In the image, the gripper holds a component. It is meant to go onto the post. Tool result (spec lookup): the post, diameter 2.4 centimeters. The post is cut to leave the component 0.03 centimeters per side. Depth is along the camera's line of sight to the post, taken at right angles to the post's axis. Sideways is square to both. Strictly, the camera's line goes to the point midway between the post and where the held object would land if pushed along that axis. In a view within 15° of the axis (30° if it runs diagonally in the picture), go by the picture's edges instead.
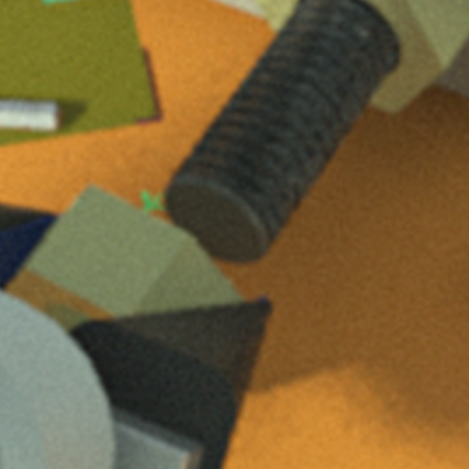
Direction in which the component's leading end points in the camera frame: [0.53, -0.77, 0.35]
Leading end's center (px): (157, 261)
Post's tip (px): (212, 224)
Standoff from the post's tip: 0.014 m
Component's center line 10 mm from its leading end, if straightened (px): (130, 299)
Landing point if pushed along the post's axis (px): (193, 211)
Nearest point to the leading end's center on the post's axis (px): (177, 274)

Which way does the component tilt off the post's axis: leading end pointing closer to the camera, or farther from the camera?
Closer

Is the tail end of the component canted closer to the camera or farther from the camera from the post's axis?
Farther
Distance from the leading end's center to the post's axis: 0.004 m
